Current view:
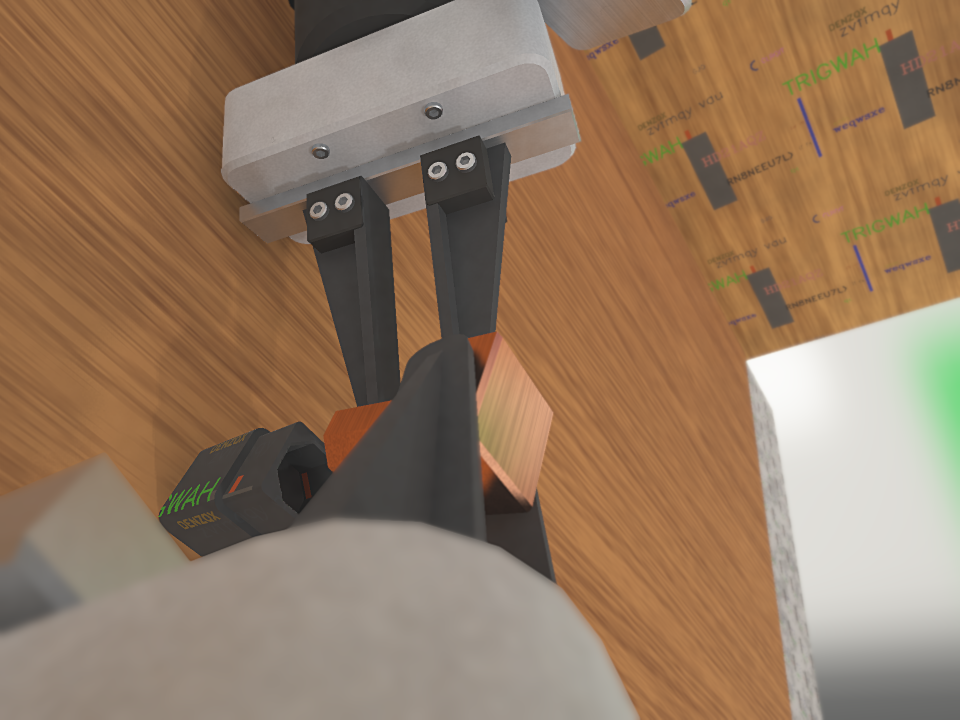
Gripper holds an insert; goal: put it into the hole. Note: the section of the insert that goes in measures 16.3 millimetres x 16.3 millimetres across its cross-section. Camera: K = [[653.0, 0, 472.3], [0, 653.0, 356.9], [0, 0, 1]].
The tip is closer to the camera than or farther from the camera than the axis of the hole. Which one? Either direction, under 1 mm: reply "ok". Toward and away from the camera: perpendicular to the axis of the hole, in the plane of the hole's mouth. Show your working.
Tip at (348, 446), hole at (310, 479)
Gap along the axis ≈ 12.8 mm
Pushed straight in, it lands at (310, 459)
Its miss has a component of 5.5 px farther from the camera
Scale that way ≈ 3.31 px/mm
Offset = 5.5 / 3.31 = 1.7 mm
=> Farther
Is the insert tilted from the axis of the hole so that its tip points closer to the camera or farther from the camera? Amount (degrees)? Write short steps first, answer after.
If it were straight, the insert would be seen about 46° from end-on
It's seen about 47° from end-on
Its rear end leans 47 - 46 = 1° farther from the camera, so its tip points closer to the camera
=> 1 degree closer
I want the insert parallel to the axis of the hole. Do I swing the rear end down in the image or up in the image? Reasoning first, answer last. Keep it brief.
Tip at (348, 446)
30 mm back along its center line: (459, 429)
If it were straight, that would be at (454, 410)
The difference has a component of 19.7 px down in the image
At about 5.05 px/mm, that's 19.7 / 5.05 = 3.9 mm
Its rear end leans asin(3.9 / 30) = 7° that way, so its tip points up in the image
=> Up
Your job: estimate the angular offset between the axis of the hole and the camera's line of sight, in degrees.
42
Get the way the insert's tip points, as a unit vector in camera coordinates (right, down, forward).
[-0.83, 0.18, 0.52]
